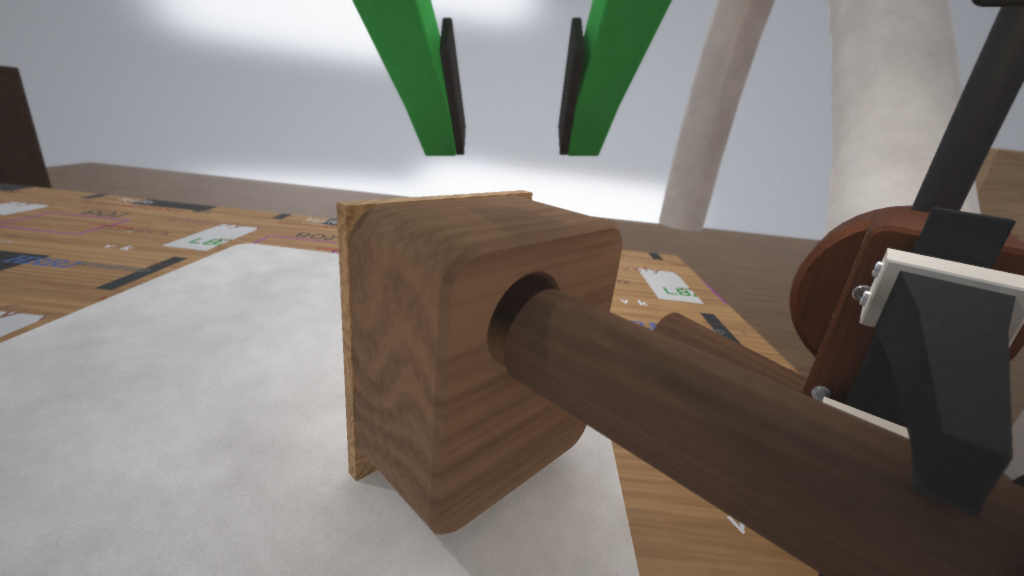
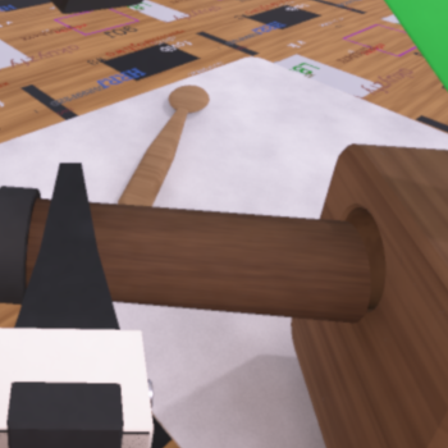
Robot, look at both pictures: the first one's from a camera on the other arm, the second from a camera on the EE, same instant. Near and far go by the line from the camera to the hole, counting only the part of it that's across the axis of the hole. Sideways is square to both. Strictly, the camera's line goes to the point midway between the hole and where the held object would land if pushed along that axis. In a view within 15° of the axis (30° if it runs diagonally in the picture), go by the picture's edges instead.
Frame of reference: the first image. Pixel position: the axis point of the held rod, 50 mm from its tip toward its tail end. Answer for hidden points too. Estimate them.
[726, 433]
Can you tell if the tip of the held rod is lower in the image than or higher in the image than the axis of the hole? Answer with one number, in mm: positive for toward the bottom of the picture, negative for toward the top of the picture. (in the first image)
1.6
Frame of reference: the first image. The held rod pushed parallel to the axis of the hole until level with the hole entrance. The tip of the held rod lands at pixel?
[530, 330]
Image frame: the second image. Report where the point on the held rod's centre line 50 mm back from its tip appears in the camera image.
[165, 255]
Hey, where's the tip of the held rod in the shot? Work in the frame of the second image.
[346, 270]
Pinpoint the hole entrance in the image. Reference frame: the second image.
[358, 256]
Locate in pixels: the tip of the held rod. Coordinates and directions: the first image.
[539, 335]
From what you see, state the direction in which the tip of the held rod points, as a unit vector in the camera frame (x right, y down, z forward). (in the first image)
[-0.71, -0.32, 0.63]
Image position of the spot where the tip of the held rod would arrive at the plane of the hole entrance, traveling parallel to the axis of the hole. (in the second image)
[358, 271]
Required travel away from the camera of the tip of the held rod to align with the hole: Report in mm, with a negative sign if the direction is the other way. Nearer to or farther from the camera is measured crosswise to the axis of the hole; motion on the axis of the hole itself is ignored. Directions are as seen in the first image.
-3.7
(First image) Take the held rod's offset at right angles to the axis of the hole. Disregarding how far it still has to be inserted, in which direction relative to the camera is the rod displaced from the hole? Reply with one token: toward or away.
away
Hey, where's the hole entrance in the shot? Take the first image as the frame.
[526, 322]
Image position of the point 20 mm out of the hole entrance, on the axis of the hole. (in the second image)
[284, 250]
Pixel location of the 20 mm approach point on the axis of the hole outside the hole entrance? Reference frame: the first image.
[587, 353]
